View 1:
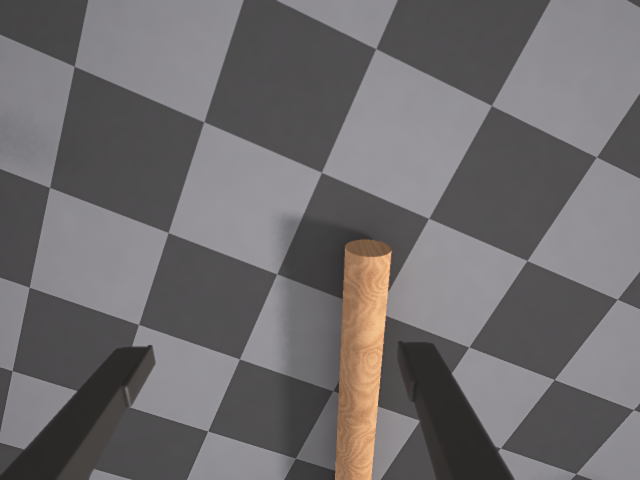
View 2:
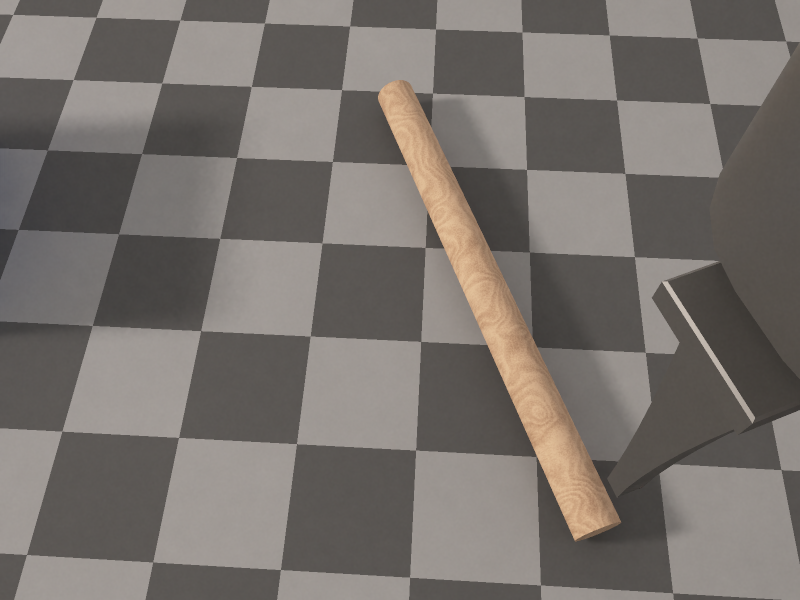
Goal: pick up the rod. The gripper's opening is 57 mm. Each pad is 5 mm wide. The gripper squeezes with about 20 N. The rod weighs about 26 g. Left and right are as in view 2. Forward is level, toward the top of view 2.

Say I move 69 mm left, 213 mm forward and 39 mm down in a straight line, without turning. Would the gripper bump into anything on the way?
No.
